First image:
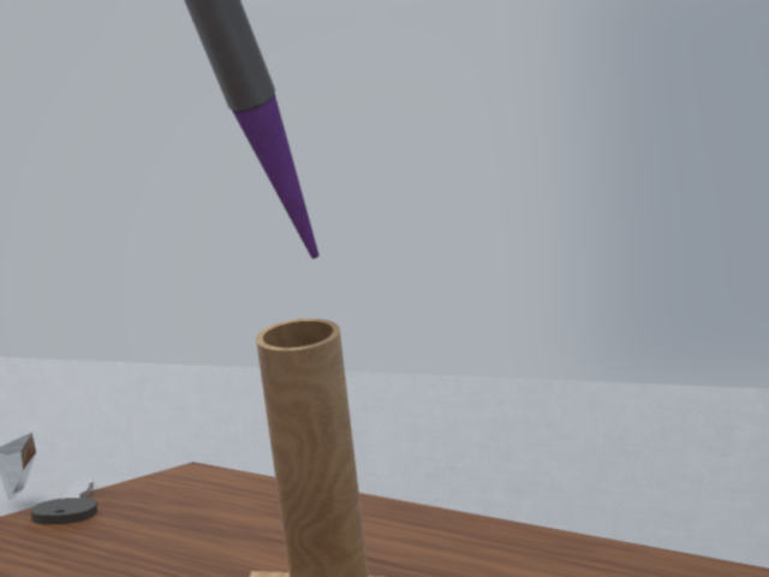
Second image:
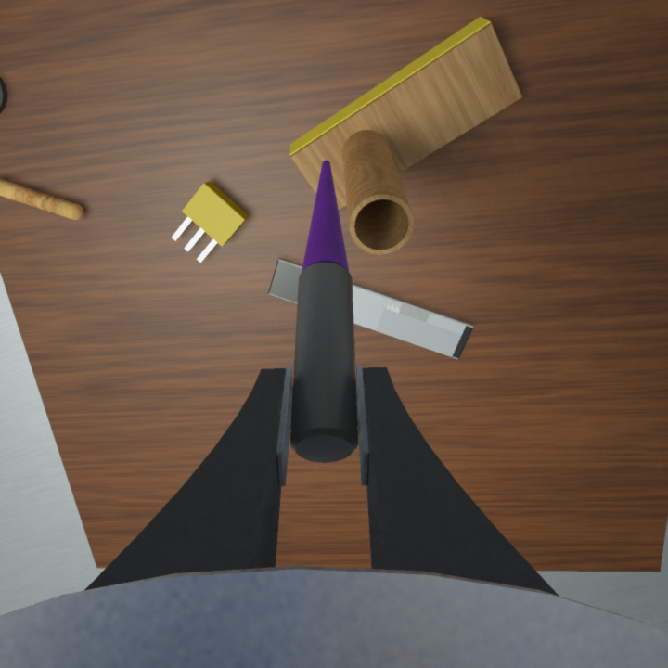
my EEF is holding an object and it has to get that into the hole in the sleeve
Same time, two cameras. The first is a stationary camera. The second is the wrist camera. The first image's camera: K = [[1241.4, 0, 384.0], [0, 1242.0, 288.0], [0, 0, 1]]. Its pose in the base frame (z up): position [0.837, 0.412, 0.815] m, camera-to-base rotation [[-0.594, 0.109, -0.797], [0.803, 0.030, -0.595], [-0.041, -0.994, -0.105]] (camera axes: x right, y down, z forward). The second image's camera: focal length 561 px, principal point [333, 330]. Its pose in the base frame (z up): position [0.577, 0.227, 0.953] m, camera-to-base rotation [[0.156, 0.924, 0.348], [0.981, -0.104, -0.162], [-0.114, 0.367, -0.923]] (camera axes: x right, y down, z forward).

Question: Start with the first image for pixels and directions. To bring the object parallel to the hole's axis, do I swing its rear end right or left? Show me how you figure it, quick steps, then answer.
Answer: Tip at [315, 256]
50 mm back along its center line: [246, 86]
If it were straight, that would be at [292, 66]
The difference has a component of 47.2 px left
At about 4.09 px/mm, that's 47.2 / 4.09 = 11.5 mm
Its rear end leans asin(11.5 / 50) = 13° that way, so its tip points right
Final answer: right

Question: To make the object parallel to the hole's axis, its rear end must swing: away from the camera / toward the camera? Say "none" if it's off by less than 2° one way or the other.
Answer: away

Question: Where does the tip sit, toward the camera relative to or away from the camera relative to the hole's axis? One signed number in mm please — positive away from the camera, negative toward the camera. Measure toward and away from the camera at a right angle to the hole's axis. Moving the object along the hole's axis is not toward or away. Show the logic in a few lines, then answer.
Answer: The first image: tip at [315, 256], hole at [297, 333]
The second image: tip at [326, 163], hole at [381, 225]
Let g be the gap along the axis, d the offset away from the first image's camera, and s the offset to the right in the first image
s ≈ 6.8 mm
In the first image it looks 19.5 mm out along the axis: 0.93 g + 0.36 d = 19.5
In the second image it looks -20.4 mm out along the axis: 0.4 g - 0.74 d - 0.55 s = -20.4
Solving: g = 10.1 mm, d = 28.0 mm
Final answer: 28.0
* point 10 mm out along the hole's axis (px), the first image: [293, 295]
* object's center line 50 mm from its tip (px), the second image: [325, 292]
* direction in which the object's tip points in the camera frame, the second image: [0.00, -0.77, 0.64]
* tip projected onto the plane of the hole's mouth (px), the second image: [326, 153]
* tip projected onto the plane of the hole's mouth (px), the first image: [319, 292]
